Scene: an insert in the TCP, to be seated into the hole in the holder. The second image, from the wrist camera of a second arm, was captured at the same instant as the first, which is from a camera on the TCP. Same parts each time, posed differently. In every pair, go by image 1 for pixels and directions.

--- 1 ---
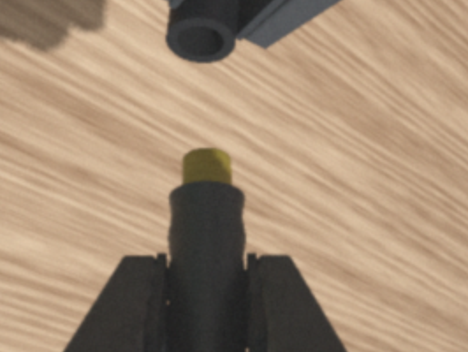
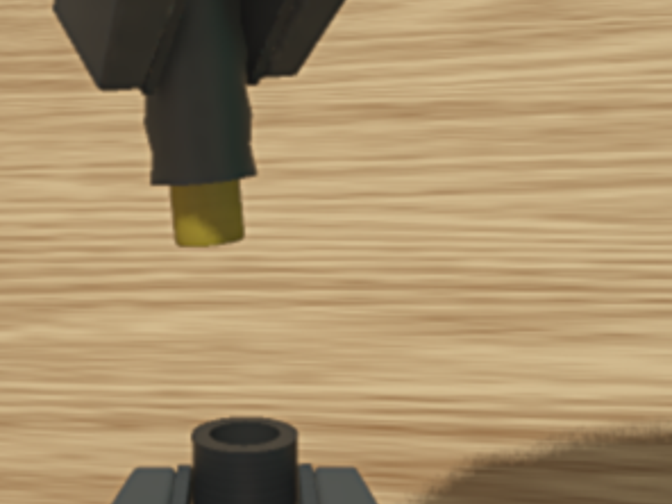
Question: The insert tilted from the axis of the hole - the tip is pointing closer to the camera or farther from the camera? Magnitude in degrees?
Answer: 2° closer
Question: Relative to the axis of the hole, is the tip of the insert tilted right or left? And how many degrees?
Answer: 4° left
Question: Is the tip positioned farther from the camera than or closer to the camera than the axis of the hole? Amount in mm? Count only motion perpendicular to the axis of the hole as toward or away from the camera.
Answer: 3.3 mm farther
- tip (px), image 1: (206, 158)
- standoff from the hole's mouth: 28.4 mm

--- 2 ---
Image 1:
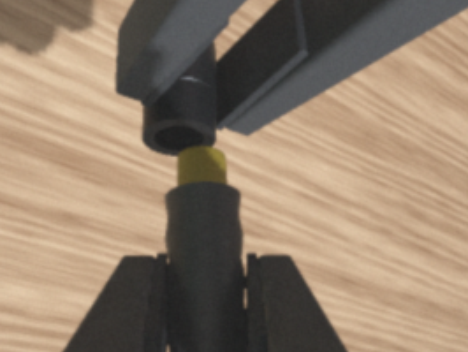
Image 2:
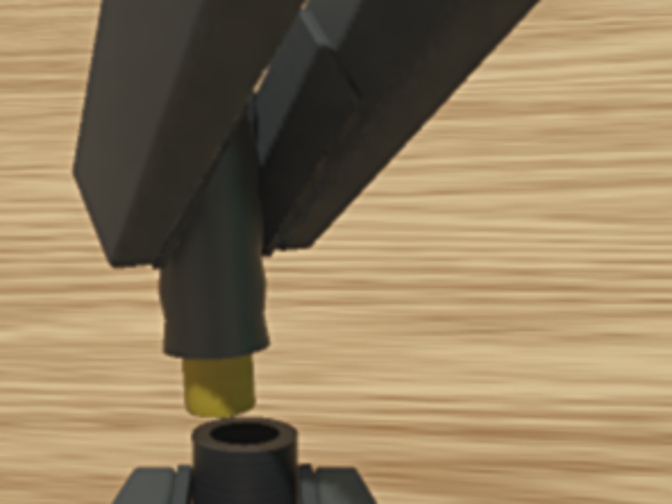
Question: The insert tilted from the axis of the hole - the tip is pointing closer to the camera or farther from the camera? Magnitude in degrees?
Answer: 3° closer
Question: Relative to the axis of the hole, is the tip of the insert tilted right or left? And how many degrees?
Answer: 2° left
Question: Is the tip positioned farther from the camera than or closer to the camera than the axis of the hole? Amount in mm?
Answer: 1.3 mm closer
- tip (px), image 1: (201, 157)
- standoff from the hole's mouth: 5.0 mm

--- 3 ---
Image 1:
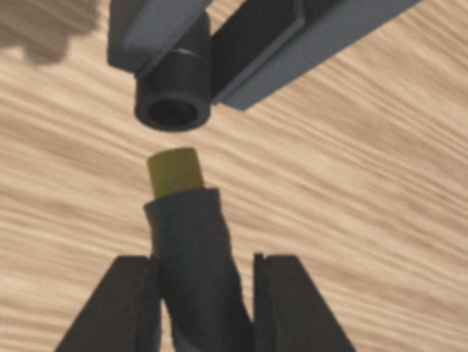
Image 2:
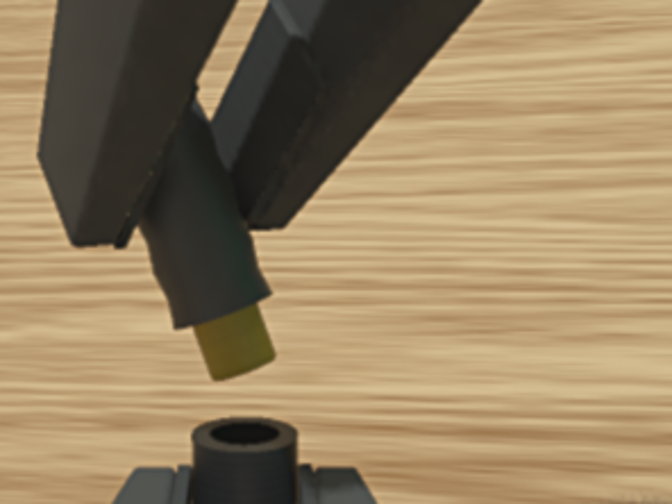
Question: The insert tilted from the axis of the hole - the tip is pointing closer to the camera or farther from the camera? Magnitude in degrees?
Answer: 15° closer
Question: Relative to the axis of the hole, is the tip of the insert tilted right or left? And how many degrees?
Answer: 14° left
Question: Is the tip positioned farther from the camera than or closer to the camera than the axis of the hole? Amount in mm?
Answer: 0.1 mm closer
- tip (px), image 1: (171, 154)
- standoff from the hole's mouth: 9.8 mm
